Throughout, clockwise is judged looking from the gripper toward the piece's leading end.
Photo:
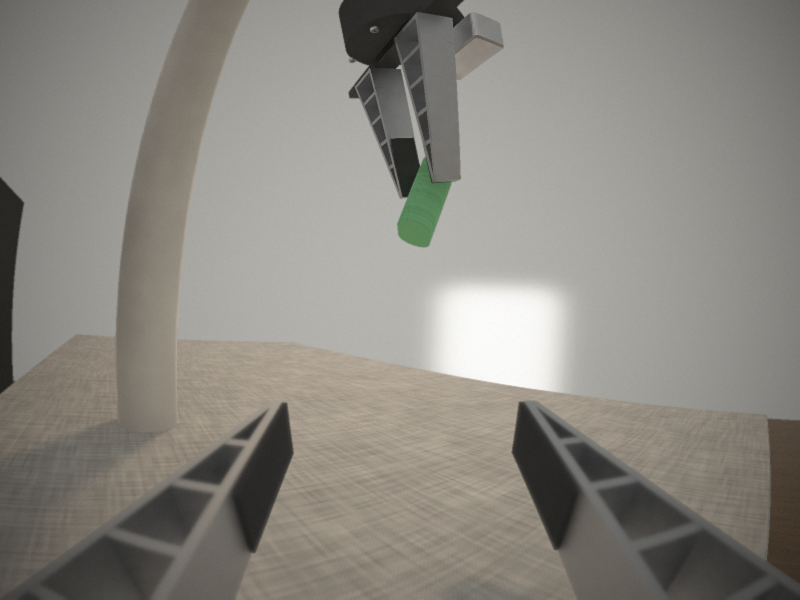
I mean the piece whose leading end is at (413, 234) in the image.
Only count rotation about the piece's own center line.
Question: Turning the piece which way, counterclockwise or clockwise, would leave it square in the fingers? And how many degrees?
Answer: counterclockwise, 31°
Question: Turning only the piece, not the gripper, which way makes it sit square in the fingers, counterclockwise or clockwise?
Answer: counterclockwise
